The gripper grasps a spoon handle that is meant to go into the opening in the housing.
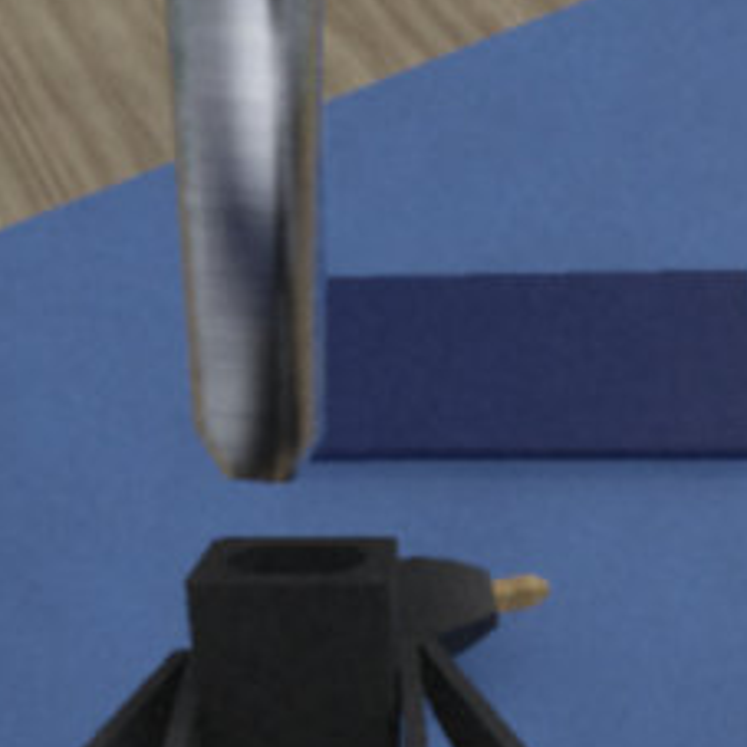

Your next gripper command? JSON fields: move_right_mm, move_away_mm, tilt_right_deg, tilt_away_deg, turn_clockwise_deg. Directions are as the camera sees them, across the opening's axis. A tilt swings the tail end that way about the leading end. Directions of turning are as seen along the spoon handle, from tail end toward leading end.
{"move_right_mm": 2.5, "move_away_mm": 12.9, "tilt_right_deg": -2, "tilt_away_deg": 7, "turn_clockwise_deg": -9}
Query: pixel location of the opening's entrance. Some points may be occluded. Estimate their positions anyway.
(296, 558)
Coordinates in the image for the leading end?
(261, 473)
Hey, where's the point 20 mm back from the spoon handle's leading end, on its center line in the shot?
(251, 206)
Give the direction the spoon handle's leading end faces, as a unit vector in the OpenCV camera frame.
[-0.03, 0.89, 0.46]
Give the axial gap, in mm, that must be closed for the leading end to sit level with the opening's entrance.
11 mm
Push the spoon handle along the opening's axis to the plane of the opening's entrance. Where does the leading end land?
(270, 608)
